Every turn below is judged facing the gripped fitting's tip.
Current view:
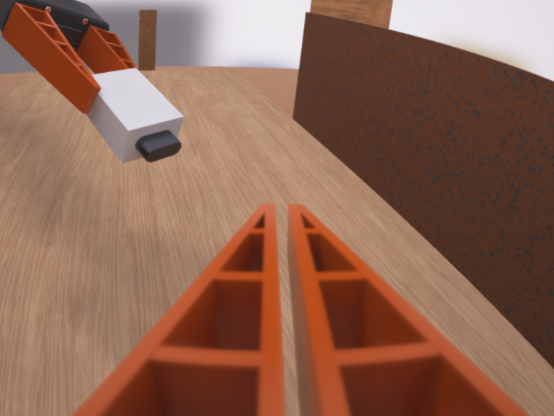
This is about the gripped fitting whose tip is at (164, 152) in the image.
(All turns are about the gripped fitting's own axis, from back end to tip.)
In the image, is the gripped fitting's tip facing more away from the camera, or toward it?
Toward

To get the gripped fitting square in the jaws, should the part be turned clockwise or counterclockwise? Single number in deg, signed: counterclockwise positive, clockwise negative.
-21

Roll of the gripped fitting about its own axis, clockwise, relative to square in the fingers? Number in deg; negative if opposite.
-21
